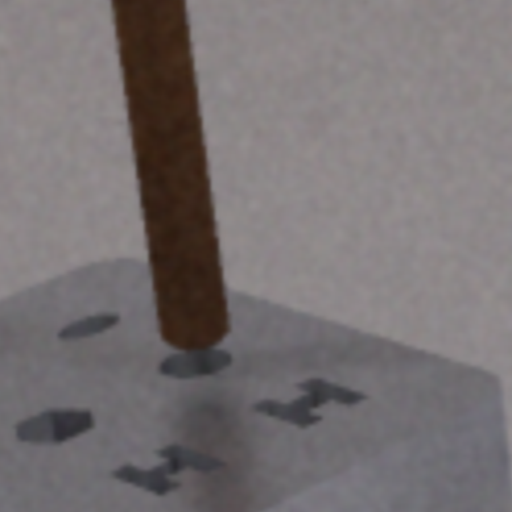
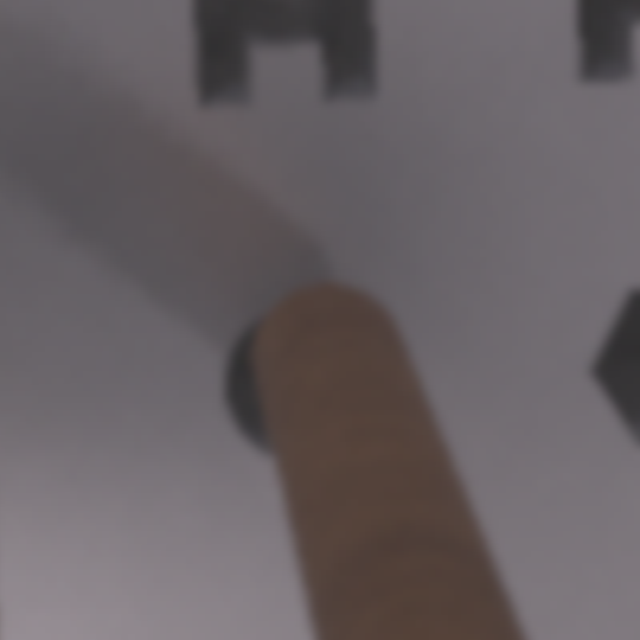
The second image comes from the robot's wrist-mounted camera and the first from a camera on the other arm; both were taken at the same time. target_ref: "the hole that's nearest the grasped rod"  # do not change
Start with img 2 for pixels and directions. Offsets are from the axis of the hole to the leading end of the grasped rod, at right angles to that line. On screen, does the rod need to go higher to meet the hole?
No

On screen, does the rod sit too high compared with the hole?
Yes

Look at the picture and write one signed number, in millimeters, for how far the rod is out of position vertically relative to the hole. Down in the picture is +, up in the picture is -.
-2.0 mm

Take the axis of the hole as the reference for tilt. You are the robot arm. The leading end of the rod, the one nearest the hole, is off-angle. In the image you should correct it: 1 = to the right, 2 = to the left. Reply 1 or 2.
2

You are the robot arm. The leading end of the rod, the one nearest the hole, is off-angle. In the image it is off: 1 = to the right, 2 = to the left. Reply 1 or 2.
1

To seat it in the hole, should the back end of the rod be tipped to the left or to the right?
right

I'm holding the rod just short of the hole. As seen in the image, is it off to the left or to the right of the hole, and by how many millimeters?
To the right, 0.8 mm

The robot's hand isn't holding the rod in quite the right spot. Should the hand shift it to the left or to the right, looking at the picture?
It should shift it to the left.
